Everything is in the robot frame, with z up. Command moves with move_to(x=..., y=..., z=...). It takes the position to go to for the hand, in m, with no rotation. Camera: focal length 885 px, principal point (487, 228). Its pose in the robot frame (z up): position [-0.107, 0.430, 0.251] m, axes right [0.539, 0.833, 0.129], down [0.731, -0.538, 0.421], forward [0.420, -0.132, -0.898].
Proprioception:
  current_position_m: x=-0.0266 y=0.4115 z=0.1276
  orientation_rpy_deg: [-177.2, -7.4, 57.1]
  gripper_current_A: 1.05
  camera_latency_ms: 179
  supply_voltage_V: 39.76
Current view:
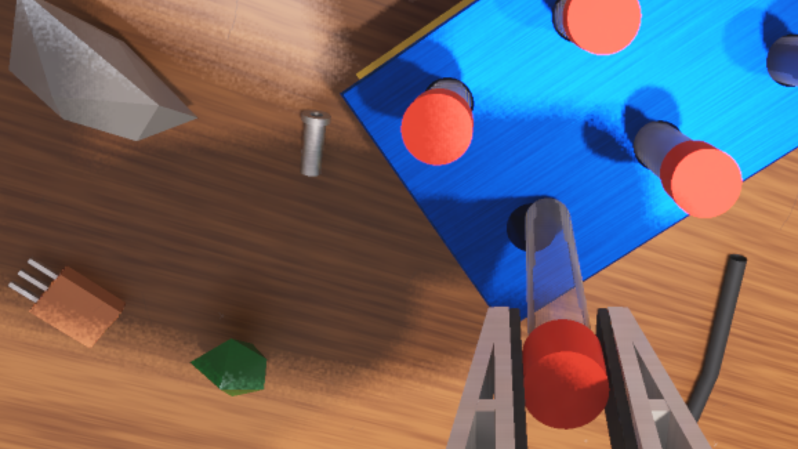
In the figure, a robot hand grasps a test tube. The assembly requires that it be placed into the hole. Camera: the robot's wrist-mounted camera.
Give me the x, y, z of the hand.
x=-0.0266 y=0.4115 z=0.1276
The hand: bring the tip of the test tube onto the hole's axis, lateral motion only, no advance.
move_to(x=-0.0265, y=0.4070, z=0.1276)
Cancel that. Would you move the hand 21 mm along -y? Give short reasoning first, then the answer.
Now at x=-0.0266 y=0.4115 z=0.1276
Move by x=0.0000 y=-0.0210 z=0.0000
x: -0.0266 + 0.0000 = -0.0266
y: 0.4115 - 0.0210 = 0.3905
z: 0.1276 + 0.0000 = 0.1276
Answer: move_to(x=-0.0266, y=0.3905, z=0.1276)
